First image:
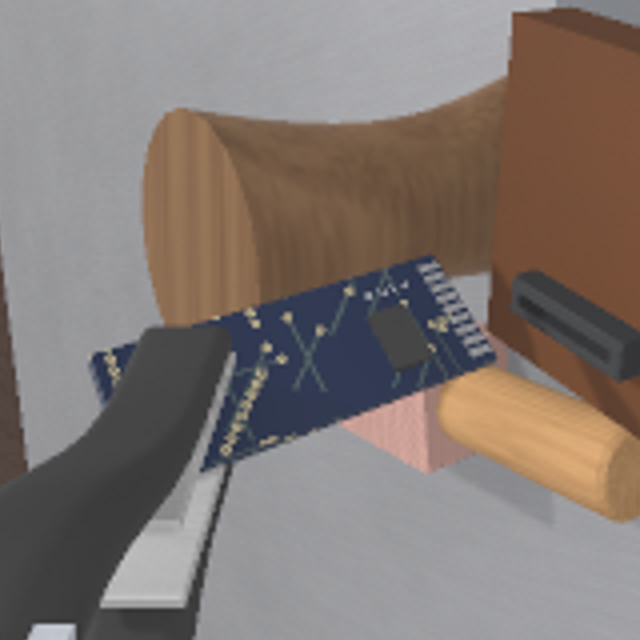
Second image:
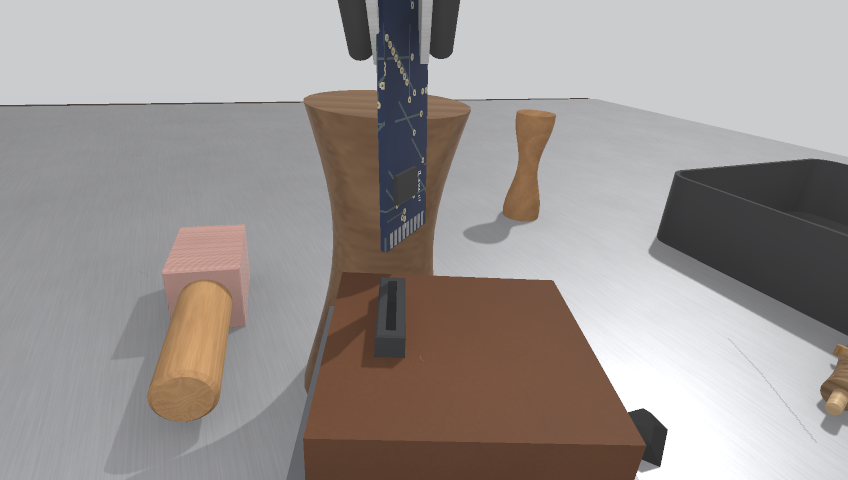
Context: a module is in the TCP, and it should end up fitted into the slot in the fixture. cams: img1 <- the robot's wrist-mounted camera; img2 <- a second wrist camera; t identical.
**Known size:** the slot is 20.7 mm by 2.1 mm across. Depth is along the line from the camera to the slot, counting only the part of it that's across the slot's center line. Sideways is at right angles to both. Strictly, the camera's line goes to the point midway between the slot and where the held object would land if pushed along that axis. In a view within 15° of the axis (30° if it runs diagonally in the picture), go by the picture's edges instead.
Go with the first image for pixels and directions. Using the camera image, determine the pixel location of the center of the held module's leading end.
(463, 306)
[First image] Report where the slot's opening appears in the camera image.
(561, 327)
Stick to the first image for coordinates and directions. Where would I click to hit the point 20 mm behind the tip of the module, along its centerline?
(351, 344)
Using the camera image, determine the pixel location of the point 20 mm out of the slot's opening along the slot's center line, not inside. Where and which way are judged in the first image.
(461, 362)
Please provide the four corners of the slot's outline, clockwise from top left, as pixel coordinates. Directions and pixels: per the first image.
(519, 293), (610, 351), (608, 364), (517, 305)
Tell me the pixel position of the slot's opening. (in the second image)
(391, 303)
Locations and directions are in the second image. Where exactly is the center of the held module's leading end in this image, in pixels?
(404, 236)
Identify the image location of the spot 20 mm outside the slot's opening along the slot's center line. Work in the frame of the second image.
(395, 222)
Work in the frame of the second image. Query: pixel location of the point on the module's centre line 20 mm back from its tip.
(404, 152)
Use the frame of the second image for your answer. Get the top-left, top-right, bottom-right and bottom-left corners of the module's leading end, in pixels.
(380, 251), (419, 222), (425, 223), (387, 253)
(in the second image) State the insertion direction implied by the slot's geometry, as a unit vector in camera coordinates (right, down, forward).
[-0.06, 0.91, 0.42]
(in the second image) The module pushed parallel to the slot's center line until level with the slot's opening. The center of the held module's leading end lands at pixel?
(402, 283)
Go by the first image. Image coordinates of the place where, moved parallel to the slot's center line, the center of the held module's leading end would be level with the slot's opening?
(523, 288)
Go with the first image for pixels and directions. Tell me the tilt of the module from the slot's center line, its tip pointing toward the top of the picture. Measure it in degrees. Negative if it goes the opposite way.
1.0
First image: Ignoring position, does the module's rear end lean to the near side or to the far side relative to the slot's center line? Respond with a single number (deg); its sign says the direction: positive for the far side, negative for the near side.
3.5
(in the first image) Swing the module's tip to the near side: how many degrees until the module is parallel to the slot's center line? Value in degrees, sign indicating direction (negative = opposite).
-3.5
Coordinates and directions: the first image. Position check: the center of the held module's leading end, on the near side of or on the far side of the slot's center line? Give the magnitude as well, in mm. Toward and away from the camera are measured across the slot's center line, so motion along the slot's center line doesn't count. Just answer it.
6.2 mm to the far side
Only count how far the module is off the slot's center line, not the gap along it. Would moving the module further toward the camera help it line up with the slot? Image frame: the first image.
Yes
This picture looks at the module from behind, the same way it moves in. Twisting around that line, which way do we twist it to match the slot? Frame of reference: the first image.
Counterclockwise.
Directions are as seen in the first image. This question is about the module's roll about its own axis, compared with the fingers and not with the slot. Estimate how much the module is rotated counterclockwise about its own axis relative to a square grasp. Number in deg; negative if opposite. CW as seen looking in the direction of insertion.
-27.0
